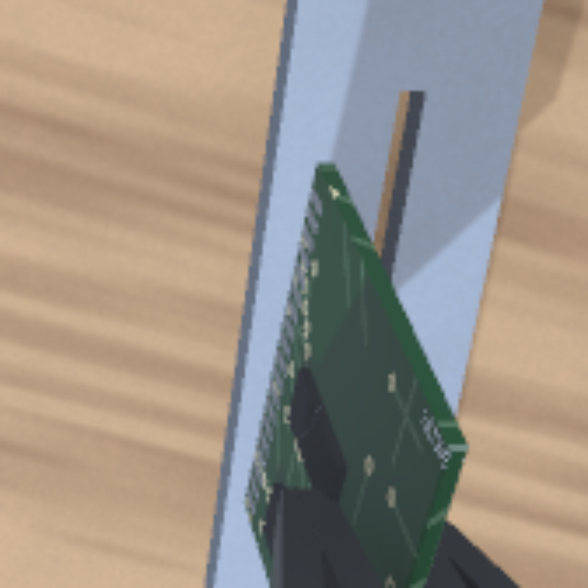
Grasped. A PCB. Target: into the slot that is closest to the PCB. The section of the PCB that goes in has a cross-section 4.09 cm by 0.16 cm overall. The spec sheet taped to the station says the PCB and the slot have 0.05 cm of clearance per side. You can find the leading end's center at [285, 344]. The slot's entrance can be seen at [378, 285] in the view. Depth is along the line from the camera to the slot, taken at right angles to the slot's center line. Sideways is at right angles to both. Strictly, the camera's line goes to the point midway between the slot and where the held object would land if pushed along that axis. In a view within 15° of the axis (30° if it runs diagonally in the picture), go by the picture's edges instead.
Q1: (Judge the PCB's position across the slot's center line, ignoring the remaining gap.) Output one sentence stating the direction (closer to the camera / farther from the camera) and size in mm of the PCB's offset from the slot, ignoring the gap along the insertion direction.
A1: The PCB is 6.2 mm closer to the camera.
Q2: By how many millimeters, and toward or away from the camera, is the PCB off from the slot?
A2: 6.2 mm toward the camera.
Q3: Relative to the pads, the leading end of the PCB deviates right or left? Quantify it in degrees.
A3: left, 6°
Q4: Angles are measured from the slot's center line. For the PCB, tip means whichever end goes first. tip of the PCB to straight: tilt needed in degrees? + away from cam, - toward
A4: +11°
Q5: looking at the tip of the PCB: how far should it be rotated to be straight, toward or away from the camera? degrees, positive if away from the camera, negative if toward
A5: +11°
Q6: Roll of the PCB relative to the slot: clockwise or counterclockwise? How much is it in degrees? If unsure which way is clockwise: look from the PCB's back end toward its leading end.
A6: 0°
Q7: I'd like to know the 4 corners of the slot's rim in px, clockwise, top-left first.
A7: [400, 90], [426, 91], [358, 459], [335, 459]
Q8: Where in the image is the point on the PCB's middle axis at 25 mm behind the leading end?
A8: [348, 510]
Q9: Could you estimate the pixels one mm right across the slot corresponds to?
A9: 9.8
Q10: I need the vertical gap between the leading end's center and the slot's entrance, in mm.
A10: 14.8 mm
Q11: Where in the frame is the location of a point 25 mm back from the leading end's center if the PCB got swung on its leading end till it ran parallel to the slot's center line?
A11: [336, 467]
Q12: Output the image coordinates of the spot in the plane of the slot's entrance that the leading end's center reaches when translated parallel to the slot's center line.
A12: [260, 284]
